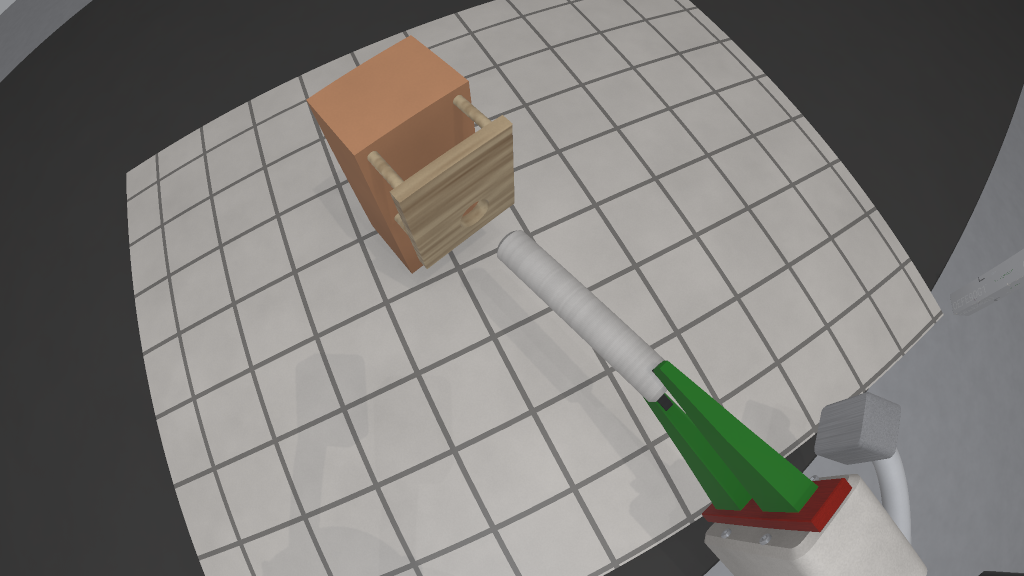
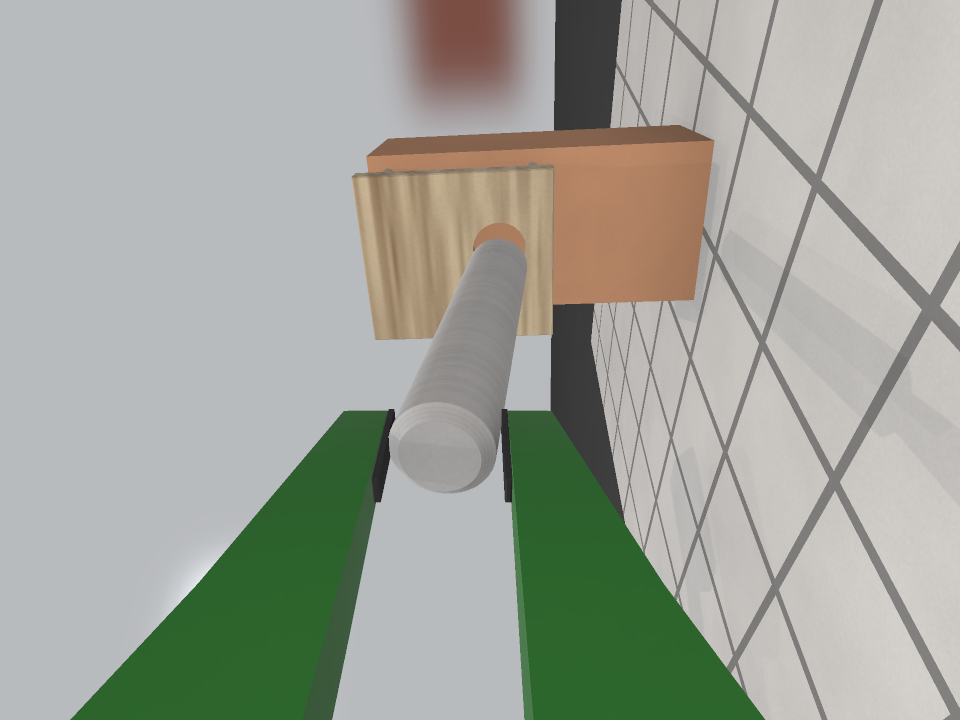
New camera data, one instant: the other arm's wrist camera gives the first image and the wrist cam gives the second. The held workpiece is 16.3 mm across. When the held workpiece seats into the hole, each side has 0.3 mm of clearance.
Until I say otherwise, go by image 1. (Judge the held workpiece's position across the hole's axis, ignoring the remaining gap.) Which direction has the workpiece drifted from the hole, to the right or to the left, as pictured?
It has drifted to the right.
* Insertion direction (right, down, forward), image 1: [-0.65, -0.70, 0.29]
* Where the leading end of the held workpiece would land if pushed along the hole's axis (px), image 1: (477, 211)
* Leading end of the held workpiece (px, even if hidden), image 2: (499, 265)
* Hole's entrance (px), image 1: (474, 213)

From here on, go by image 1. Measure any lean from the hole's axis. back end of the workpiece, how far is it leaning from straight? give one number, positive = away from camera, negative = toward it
-4.3°

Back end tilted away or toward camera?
toward
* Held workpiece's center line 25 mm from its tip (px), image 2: (489, 295)

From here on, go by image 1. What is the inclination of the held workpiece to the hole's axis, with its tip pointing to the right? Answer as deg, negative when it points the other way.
-3.1
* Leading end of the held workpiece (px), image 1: (507, 242)
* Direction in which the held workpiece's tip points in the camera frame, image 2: [0.12, -0.44, 0.89]
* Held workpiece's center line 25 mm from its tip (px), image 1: (547, 278)
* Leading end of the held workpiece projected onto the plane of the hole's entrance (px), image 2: (499, 243)
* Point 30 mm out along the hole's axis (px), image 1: (517, 258)
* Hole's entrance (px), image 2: (499, 248)

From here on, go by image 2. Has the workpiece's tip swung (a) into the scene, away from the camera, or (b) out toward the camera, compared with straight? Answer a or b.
a

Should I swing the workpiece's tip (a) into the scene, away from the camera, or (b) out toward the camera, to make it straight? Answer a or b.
b
